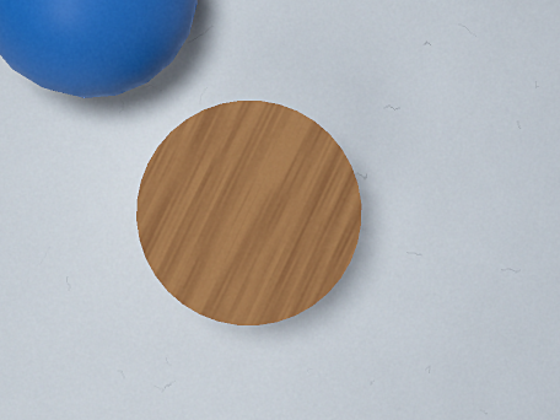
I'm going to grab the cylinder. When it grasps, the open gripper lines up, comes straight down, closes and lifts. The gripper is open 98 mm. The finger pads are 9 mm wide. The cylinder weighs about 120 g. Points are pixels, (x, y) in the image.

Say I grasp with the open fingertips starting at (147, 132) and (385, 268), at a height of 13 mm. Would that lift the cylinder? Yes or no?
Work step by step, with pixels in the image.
Way in: clear.
The fingers overlap it by 37 mm from their tips.
Width at the pads: 68 mm
Once gripped, the pads press on it about 5° from head-on.
Weight: about 120 g
Center of mass: (251, 213), 7 mm horizontally from the middle of where it's gripped
The pads can hold that.
Answer: Yes
